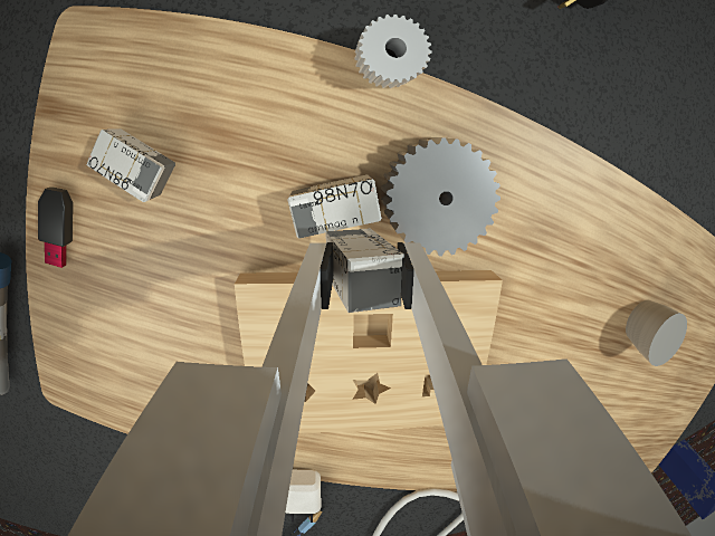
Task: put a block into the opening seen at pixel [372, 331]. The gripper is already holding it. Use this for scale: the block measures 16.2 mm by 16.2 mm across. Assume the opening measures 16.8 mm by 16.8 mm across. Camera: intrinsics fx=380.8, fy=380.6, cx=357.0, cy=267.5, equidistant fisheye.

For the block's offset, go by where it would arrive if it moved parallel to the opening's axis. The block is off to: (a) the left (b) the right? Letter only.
a

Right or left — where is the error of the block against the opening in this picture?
Left

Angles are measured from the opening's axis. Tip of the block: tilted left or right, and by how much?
Left by 10°

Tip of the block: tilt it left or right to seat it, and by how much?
Right by 10°

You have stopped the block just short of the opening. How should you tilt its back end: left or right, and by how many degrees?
Left, 10°

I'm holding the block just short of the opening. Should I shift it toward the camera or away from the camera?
I should shift it away from the camera.

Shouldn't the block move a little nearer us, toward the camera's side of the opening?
No
